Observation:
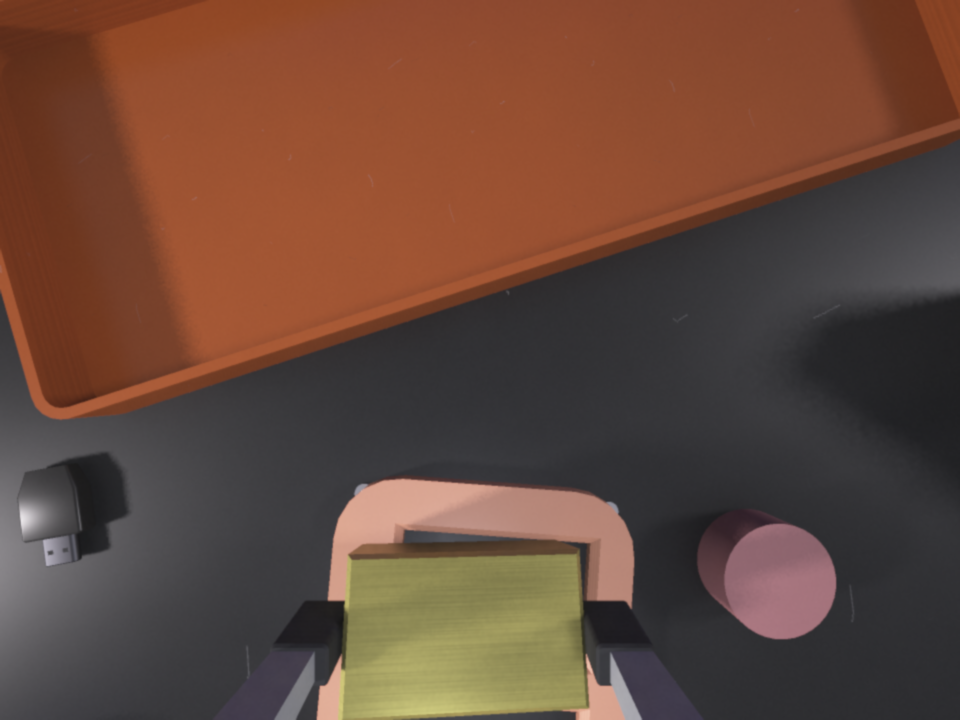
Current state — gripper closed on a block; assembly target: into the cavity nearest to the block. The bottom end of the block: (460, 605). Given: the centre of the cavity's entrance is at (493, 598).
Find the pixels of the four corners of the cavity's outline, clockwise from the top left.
(402, 531), (592, 545), (584, 665), (392, 652)

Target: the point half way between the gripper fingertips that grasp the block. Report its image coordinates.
(465, 617)

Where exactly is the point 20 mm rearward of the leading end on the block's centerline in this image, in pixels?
(465, 628)

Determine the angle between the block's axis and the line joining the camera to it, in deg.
12°

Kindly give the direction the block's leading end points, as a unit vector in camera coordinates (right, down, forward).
[-0.09, 0.27, 0.96]

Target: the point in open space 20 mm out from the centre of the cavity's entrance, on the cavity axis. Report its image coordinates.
(497, 643)

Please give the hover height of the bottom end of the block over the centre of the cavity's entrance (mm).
5 mm

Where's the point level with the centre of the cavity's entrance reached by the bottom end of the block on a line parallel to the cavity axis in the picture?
(461, 596)

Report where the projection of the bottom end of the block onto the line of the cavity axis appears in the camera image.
(494, 607)

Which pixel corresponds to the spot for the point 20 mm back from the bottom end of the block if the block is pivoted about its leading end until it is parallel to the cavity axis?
(458, 653)

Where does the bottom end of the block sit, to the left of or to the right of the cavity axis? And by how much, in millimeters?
left, 8 mm

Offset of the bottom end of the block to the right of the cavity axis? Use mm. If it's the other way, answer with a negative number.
-8

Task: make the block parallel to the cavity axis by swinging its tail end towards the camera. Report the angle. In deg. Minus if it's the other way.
-13

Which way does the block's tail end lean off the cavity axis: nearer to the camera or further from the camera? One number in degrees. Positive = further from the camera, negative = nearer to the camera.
-13

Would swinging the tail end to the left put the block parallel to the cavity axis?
yes

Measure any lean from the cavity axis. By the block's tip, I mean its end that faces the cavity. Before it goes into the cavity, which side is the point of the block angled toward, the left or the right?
It's angled toward the left.

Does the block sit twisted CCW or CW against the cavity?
It sits twisted 4° CCW.

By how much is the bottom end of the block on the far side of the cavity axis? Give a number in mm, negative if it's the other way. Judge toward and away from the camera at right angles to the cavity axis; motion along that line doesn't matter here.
-1

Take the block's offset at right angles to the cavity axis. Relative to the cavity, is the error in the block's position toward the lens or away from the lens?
Toward the lens
